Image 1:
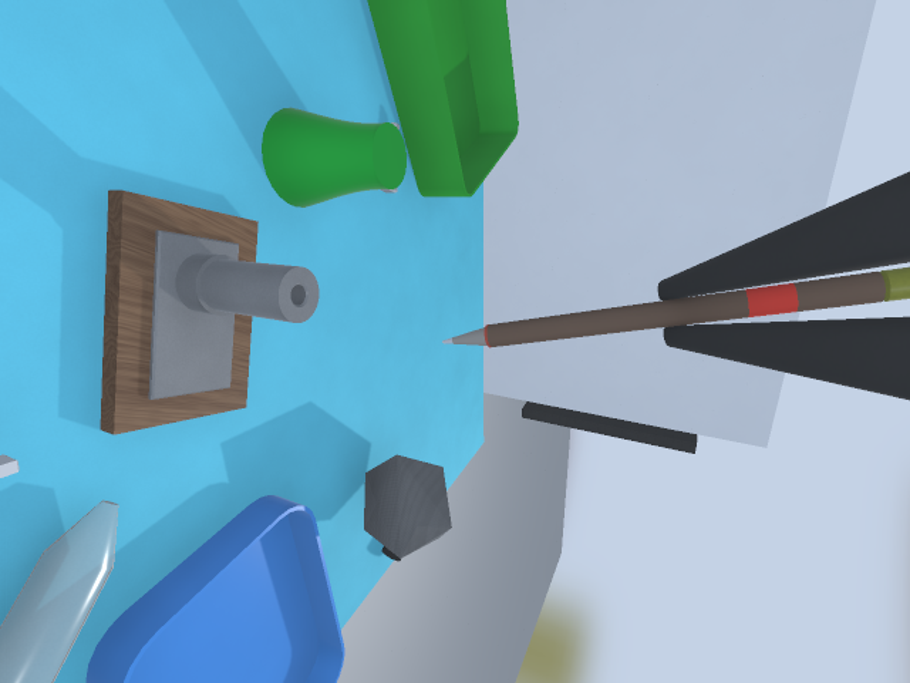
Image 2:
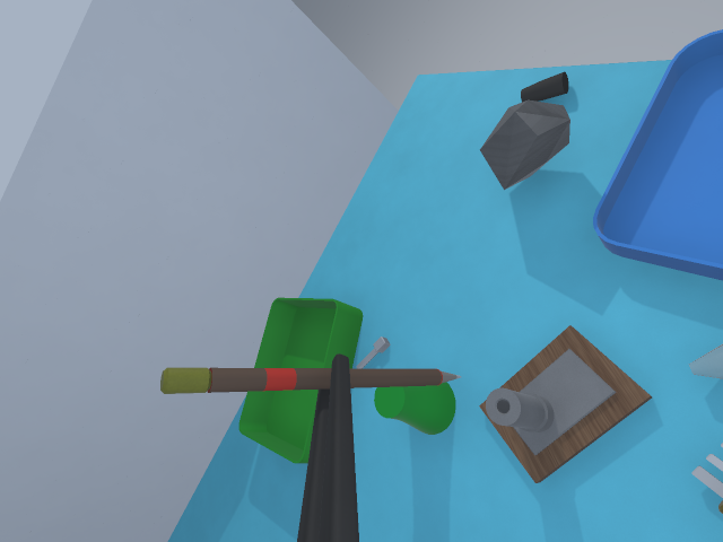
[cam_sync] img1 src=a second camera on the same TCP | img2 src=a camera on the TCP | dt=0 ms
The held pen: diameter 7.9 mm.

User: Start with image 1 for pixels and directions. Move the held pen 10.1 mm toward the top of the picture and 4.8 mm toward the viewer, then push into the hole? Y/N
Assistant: No. Swing the held pen's back end 14.4° toward the bottom of the picture, pivoting on its leading end. Then make that move, and guide it straight in.
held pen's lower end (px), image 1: x=442, y=342
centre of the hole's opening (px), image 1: x=299, y=295
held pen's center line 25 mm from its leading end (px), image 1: x=509, y=333
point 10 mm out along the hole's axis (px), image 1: x=319, y=297
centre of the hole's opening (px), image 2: x=502, y=406
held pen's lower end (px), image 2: x=460, y=376
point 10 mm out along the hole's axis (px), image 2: x=495, y=405
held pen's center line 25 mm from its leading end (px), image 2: x=425, y=377
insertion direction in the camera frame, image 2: [0.67, 0.31, 0.68]
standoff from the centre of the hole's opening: 63.6 mm
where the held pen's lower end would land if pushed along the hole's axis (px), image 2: x=510, y=390
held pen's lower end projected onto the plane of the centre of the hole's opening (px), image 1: x=305, y=320
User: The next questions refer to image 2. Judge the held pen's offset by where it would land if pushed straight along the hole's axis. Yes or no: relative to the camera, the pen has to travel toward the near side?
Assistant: No
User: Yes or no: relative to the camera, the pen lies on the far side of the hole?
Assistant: No
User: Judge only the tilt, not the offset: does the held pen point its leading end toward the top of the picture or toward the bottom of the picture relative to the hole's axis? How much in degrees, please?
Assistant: up, 10.1°
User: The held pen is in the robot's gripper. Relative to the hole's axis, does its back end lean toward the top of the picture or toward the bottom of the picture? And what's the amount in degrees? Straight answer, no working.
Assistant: down, 10.1°
